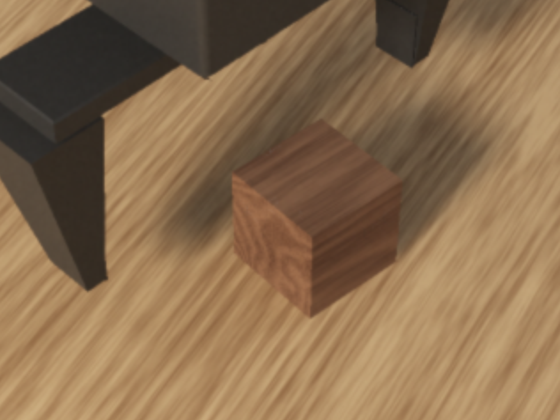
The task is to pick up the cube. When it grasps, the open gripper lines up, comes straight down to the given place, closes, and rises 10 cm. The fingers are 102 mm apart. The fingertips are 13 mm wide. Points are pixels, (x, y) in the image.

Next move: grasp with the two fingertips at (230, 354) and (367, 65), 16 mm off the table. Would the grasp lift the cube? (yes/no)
yes
